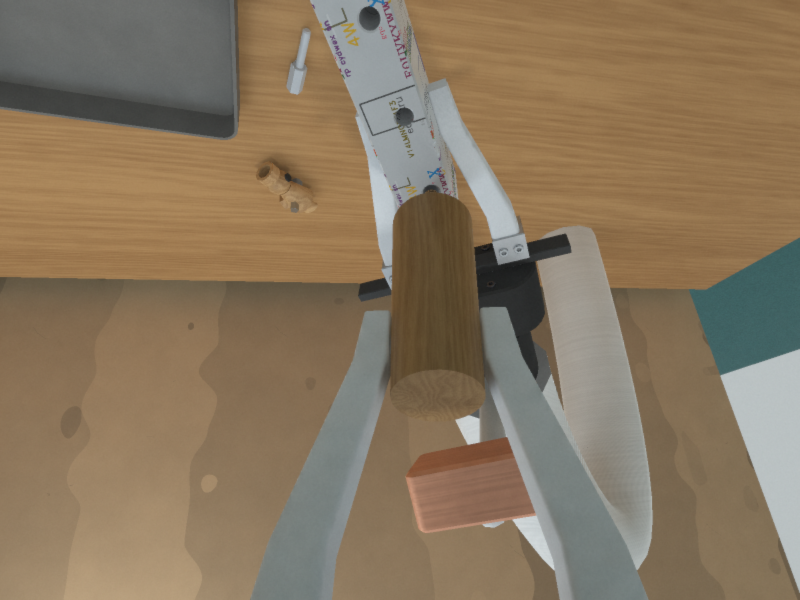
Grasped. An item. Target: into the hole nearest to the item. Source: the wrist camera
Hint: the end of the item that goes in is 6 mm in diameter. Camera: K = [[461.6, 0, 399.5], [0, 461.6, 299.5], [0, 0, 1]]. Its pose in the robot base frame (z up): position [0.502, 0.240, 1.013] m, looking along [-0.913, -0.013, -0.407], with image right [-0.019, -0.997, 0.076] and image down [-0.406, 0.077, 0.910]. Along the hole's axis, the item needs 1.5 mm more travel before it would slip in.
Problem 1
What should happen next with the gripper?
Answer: It's lined up and straight, so push it straight in.
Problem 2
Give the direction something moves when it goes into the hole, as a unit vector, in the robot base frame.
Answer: [-0.35, -0.09, -0.93]
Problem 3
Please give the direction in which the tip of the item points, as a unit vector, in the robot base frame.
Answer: [-0.35, -0.09, -0.93]
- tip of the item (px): (431, 195)
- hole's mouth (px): (431, 192)
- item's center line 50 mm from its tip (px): (433, 271)
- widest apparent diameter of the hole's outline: 17 px
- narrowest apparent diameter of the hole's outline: 14 px
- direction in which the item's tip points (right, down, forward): [0.03, -0.72, 0.70]
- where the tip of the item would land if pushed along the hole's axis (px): (431, 193)
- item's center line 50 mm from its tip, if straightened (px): (433, 271)
